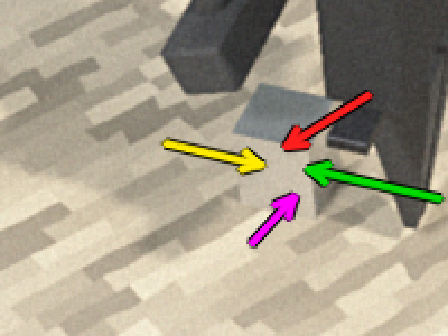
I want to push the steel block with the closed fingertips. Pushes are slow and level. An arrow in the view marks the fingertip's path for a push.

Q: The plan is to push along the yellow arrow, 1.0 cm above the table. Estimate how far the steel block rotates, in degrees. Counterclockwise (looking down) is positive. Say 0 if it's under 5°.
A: 0
